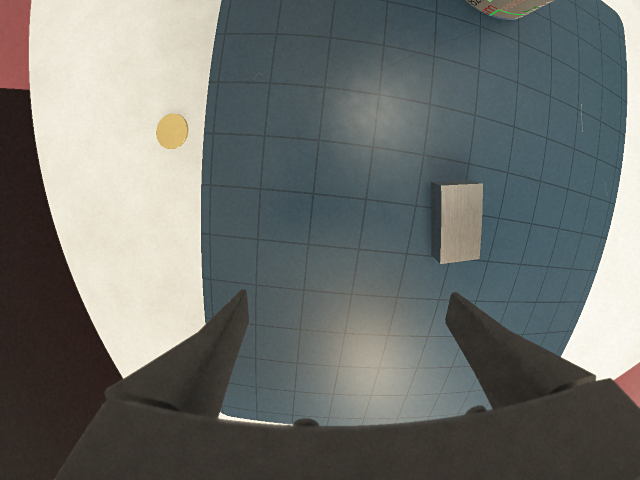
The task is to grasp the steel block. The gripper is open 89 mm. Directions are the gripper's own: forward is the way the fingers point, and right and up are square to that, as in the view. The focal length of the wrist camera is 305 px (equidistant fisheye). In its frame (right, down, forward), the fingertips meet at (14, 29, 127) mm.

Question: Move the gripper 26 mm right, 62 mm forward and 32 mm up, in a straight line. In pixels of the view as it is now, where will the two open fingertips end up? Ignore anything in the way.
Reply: (312, 205) and (455, 211)

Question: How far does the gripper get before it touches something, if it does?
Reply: About 52 mm

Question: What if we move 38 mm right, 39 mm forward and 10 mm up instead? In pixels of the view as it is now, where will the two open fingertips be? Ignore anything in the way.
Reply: (333, 254) and (482, 256)

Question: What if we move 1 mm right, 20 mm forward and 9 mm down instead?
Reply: (258, 300) and (431, 302)
